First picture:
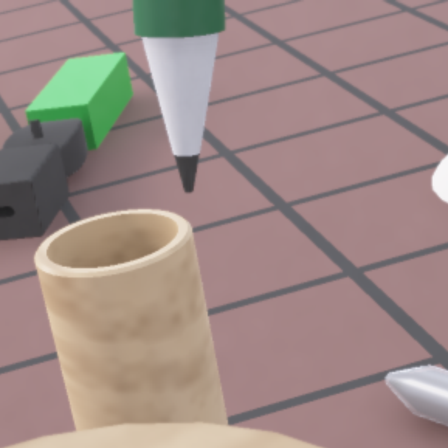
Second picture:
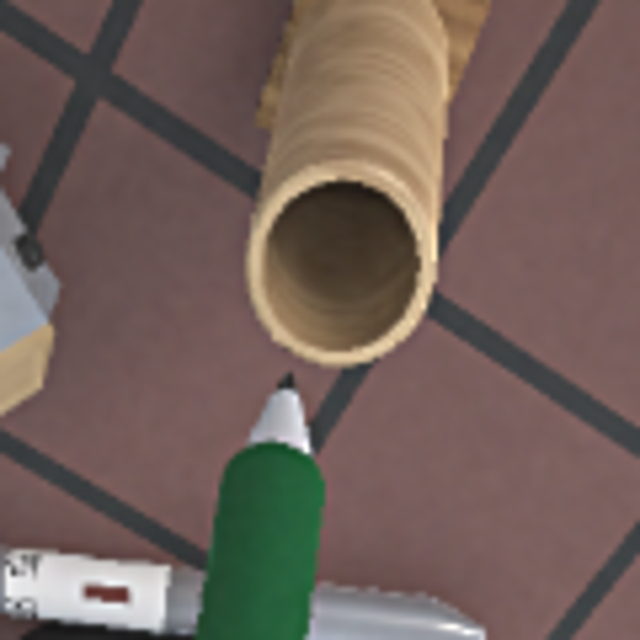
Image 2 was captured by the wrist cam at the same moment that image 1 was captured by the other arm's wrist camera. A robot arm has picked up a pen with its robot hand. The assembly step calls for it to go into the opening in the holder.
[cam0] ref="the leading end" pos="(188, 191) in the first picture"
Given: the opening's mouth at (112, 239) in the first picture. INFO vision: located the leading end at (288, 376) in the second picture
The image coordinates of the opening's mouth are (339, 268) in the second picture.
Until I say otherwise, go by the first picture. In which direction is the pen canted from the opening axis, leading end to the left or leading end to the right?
Left

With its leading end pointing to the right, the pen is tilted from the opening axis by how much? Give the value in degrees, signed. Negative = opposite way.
-7

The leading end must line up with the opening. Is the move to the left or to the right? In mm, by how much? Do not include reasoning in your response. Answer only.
Left, 9.4 mm

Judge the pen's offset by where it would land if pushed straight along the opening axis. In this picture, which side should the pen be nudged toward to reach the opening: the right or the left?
It should be nudged toward the left.

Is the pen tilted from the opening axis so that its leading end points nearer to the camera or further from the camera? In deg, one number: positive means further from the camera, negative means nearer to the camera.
-6

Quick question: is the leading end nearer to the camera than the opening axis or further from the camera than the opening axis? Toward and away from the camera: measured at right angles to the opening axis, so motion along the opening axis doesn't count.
Further

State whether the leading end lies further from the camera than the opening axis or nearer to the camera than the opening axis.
Further
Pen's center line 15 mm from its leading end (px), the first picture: (181, 54)
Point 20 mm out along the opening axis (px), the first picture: (74, 63)
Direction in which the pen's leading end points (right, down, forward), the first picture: [0.05, 0.92, 0.39]
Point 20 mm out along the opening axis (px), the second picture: (326, 360)
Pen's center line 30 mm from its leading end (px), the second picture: (259, 578)
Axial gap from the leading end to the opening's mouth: 2.9 mm
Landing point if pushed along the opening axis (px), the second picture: (291, 363)
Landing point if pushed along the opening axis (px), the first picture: (193, 216)

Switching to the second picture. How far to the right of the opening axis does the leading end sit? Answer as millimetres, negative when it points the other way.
-3.2

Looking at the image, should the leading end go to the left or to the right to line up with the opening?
Right
